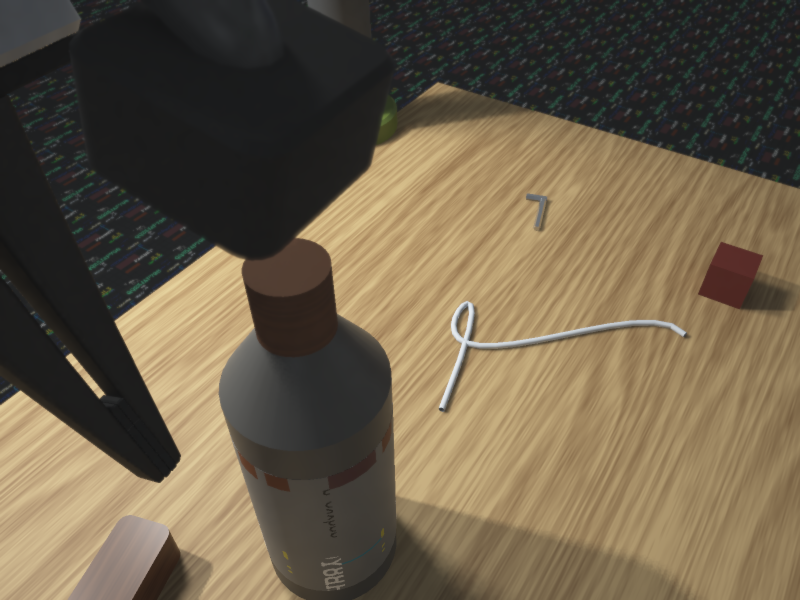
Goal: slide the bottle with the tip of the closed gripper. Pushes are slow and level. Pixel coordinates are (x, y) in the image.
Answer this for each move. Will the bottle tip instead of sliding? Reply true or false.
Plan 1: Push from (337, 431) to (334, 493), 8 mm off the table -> false
